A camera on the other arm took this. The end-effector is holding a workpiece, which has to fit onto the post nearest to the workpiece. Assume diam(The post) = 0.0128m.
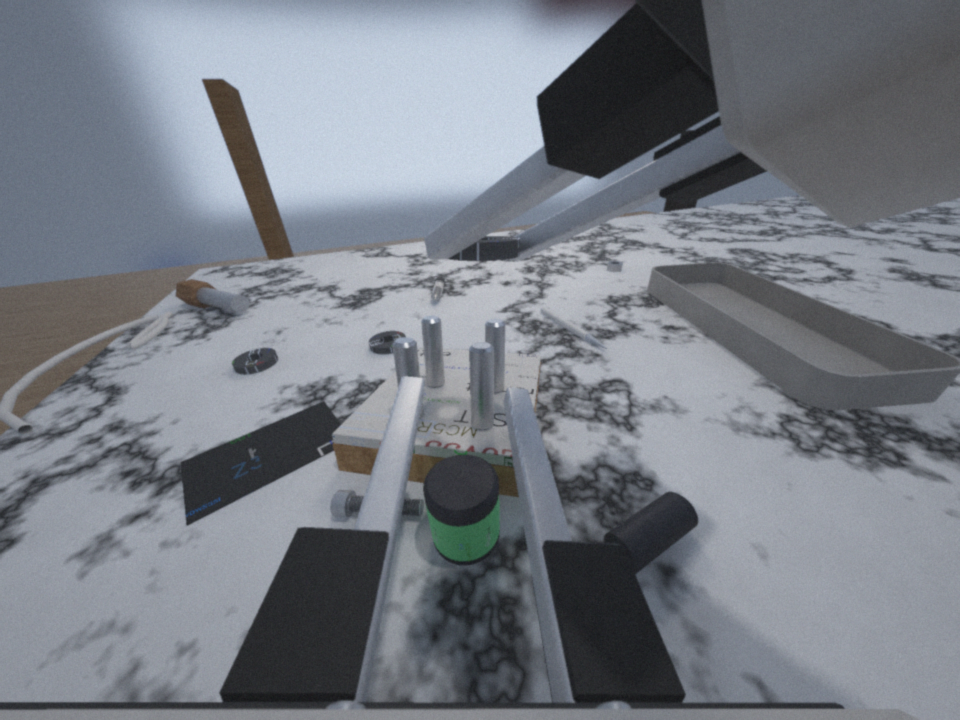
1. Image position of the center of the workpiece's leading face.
(480, 256)
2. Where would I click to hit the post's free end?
(481, 345)
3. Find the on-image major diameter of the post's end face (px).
18
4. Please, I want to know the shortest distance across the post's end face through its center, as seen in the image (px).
7
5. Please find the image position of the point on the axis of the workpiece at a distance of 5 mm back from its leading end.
(480, 244)
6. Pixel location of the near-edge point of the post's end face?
(481, 348)
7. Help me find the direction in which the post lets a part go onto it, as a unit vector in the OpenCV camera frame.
[0.01, 0.91, 0.41]
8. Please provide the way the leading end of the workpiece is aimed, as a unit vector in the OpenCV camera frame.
[0.01, 0.91, 0.41]
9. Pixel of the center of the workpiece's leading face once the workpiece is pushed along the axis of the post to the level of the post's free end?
(481, 347)
